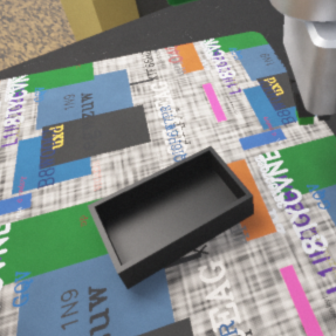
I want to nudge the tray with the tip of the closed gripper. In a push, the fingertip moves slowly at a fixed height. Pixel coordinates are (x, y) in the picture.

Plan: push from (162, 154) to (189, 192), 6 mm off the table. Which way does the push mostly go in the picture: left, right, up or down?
down

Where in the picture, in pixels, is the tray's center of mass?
(174, 212)

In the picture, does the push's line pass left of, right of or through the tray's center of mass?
Right of it

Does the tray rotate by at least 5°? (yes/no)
yes
